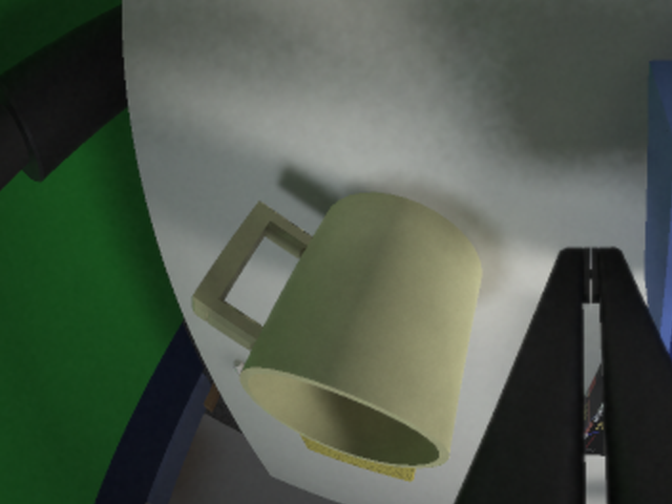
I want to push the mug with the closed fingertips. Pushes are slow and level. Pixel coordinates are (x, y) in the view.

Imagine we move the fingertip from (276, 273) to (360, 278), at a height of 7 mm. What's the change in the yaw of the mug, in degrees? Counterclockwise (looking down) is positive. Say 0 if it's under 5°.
10
